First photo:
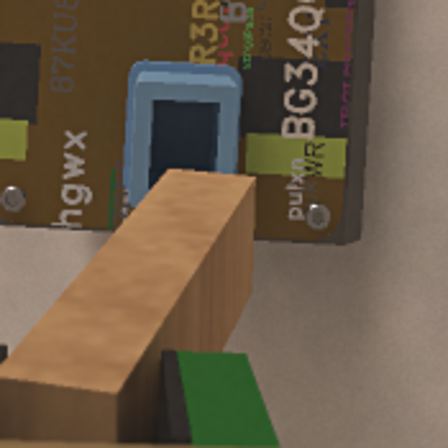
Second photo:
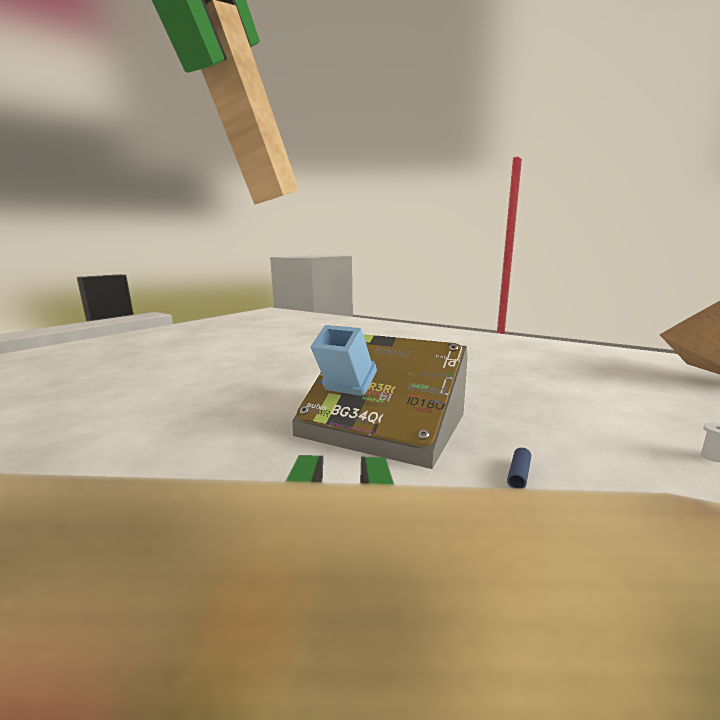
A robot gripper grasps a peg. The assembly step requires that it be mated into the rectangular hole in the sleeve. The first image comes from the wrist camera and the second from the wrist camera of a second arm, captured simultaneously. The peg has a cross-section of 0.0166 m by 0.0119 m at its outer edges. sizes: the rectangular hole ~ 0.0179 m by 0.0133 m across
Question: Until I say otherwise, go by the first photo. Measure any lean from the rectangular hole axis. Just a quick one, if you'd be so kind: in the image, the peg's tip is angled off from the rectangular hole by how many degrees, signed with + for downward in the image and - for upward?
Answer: -10°
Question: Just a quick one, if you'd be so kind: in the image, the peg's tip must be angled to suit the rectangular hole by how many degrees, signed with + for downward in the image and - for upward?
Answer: +10°
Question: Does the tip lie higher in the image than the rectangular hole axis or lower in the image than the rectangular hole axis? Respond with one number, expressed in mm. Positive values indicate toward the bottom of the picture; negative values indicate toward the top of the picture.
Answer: 2
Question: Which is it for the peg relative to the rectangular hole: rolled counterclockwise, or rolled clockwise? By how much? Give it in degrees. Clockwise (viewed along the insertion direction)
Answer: 1° counterclockwise
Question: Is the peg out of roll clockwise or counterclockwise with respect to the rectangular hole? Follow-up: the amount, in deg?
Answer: 1° counterclockwise
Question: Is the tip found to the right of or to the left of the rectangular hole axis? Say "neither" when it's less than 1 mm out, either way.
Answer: right
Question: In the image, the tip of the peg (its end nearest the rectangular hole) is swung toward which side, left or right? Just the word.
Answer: right
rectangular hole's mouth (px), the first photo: [183, 146]
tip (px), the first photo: [210, 230]
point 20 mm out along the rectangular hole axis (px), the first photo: [185, 158]
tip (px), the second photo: [276, 197]
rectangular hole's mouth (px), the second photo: [335, 337]
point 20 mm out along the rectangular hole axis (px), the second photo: [325, 310]
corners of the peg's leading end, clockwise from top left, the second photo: [254, 204], [283, 194], [299, 189], [271, 199]
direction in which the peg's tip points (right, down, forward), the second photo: [0.29, 0.86, 0.42]
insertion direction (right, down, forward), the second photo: [0.23, 0.70, 0.68]
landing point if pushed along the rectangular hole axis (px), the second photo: [330, 340]
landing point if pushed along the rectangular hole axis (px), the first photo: [197, 157]
